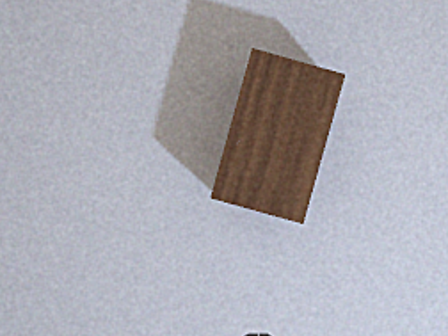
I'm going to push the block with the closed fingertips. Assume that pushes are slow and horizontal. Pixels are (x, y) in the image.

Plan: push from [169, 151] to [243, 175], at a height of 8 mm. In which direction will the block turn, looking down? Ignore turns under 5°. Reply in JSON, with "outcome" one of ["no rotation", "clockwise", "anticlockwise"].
{"outcome": "anticlockwise"}

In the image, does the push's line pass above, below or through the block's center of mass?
Below it

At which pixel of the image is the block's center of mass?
[276, 138]

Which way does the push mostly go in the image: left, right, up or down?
right
